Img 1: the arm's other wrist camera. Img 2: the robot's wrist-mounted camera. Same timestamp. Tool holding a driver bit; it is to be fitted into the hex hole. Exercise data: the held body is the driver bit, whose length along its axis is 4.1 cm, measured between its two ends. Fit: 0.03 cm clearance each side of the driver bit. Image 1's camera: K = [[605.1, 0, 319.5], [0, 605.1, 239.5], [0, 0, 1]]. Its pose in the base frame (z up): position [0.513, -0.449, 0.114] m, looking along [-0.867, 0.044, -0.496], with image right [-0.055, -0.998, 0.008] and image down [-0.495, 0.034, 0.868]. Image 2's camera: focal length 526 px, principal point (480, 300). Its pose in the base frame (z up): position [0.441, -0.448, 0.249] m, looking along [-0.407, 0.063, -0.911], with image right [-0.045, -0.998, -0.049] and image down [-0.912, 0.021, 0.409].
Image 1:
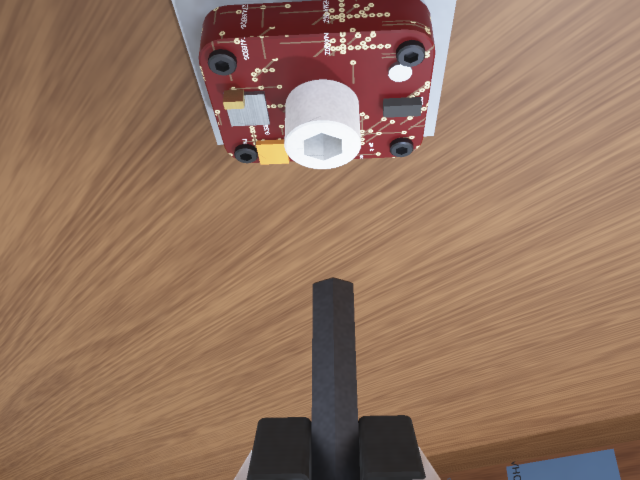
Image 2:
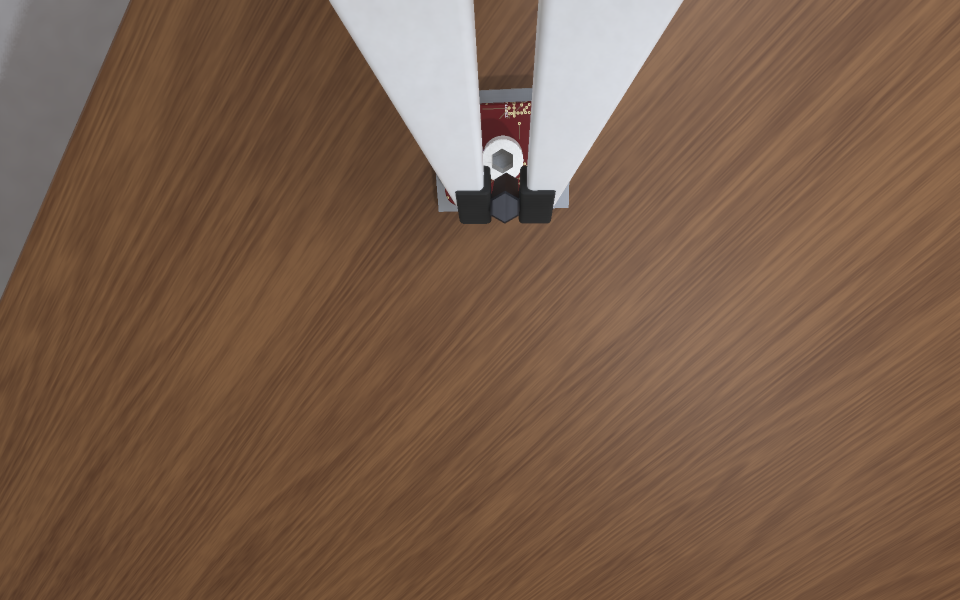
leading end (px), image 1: (333, 286)
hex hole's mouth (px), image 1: (322, 147)
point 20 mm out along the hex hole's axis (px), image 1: (323, 222)
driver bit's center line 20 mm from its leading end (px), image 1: (334, 381)
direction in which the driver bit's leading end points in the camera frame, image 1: [0.00, -0.84, 0.55]
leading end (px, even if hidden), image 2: (506, 185)
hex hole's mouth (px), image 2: (502, 161)
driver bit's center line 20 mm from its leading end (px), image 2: (505, 195)
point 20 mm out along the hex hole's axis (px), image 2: (501, 170)
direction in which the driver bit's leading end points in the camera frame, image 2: [0.06, -0.36, 0.93]
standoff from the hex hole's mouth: 34 mm
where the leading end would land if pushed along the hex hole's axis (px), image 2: (506, 168)
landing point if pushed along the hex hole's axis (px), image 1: (330, 155)

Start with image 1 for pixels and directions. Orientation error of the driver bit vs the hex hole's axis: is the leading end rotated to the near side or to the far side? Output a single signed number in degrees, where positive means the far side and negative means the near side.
3

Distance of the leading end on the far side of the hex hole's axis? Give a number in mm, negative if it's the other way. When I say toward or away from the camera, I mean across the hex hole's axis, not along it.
3

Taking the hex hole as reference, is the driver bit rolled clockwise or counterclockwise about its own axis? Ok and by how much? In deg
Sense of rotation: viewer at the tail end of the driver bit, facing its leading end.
2° clockwise

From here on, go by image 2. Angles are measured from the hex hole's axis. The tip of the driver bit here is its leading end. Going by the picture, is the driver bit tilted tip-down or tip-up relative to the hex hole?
tip-down

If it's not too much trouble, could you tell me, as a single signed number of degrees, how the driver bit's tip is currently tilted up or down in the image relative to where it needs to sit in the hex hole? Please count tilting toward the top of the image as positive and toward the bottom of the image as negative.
-3°

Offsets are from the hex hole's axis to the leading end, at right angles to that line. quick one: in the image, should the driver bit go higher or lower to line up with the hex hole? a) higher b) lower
a

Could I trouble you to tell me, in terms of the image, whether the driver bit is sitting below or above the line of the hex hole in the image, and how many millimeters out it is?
Below, 3 mm
